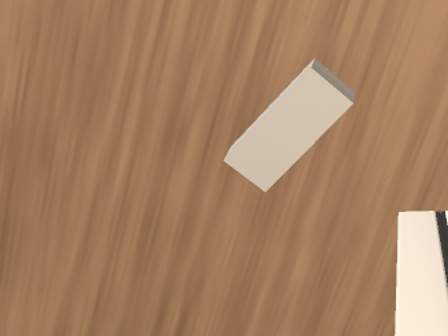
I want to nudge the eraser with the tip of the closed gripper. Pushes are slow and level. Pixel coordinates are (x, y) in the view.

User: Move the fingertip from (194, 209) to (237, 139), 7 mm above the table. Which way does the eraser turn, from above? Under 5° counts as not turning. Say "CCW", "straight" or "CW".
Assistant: CW

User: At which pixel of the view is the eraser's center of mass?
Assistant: (289, 125)

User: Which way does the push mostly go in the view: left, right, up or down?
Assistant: up
